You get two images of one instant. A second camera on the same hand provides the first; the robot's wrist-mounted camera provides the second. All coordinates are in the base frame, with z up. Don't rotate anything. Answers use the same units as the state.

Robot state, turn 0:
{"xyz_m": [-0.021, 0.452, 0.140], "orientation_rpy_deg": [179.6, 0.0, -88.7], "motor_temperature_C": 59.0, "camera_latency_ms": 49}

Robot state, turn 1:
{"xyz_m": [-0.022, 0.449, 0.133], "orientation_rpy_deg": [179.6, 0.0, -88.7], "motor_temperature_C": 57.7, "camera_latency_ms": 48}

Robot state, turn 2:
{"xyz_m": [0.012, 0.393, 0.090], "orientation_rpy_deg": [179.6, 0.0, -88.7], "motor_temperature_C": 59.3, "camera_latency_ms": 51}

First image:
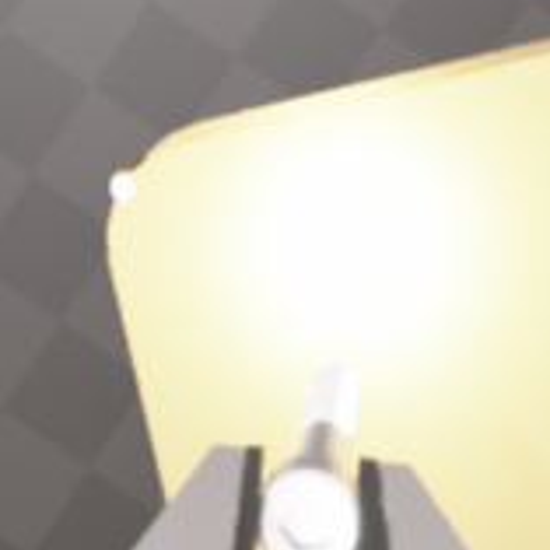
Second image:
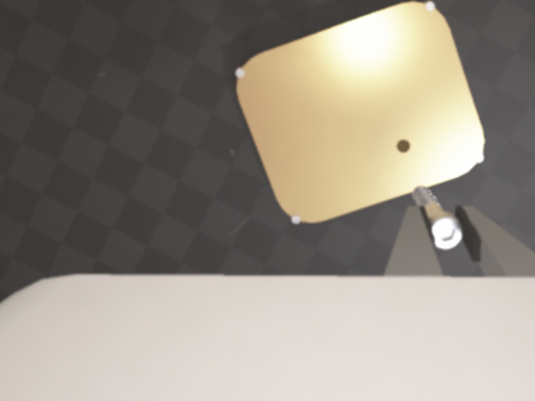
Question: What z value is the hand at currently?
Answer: 0.090
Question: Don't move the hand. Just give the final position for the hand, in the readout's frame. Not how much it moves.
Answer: [0.012, 0.393, 0.090]
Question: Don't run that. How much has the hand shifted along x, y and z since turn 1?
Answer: [0.034, -0.056, -0.043]
